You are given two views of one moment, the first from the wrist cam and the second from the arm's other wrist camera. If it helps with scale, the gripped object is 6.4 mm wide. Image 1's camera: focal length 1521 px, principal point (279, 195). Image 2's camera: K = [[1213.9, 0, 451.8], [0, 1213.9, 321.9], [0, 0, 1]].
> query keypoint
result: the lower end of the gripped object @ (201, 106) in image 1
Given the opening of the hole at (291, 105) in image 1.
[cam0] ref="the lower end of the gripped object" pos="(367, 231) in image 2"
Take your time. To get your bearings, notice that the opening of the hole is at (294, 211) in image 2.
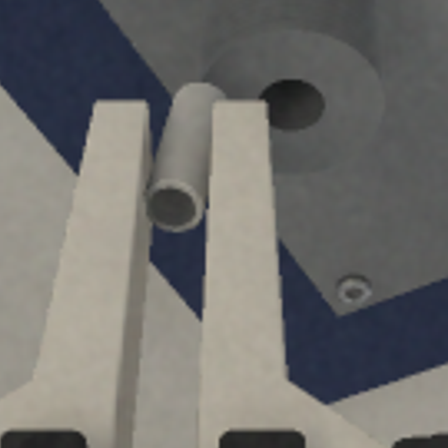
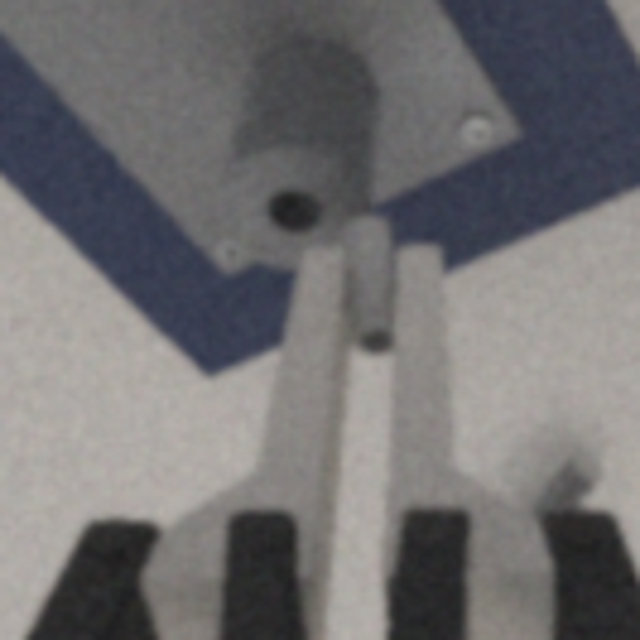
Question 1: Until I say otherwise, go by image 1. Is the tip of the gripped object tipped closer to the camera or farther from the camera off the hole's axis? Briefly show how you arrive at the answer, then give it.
If it were straight, the gripped object would be seen about 40° from end-on
It's seen about 33° from end-on
Its rear end leans 40 - 33 = 7° closer to the camera, so its tip points farther from the camera
=> farther
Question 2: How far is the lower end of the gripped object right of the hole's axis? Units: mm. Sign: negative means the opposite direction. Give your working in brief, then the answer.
Tip at (201, 106), hole at (291, 105)
Gap along the axis ≈ 2.5 mm
Pushed straight in, it lands at (202, 92)
Its miss has a component of 89.3 px left
Scale that way ≈ 8.78 px/mm
Offset = 89.3 / 8.78 = 10.2 mm
=> -10.2
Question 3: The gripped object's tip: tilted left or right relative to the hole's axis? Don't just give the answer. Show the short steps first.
Tip at (201, 106)
10 mm back along its center line: (187, 155)
If it were straight, that would be at (197, 166)
The difference has a component of 10.4 px left
At about 9.34 px/mm, that's 10.4 / 9.34 = 1.1 mm
Its rear end leans asin(1.1 / 10) = 6° that way, so its tip points right
=> right
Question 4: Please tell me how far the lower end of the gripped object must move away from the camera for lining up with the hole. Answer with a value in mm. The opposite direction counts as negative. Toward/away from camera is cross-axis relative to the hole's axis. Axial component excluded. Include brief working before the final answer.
Image 1: tip at (201, 106), hole at (291, 105)
Image 2: tip at (367, 231), hole at (294, 211)
Let g be the gap along the axis, d the offset away from image 1's camera, and s the offset to the right in image 1
s ≈ -10.2 mm
In image 1 it looks 0.1 mm out along the axis: 0.63 g + 0.77 d + 0.04 s = 0.1
In image 2 it looks 1.1 mm out along the axis: 0.62 g - 0.77 d + 0.16 s = 1.1
Solving: g = 2.6 mm, d = -1.5 mm
=> +1.5
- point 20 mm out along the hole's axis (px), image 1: (292, 226)
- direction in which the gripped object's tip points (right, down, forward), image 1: [0.11, -0.57, 0.81]
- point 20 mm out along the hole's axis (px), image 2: (279, 307)
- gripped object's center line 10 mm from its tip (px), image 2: (372, 285)
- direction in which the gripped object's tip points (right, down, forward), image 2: [-0.11, -0.77, 0.63]
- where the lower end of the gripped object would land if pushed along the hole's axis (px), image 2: (368, 220)
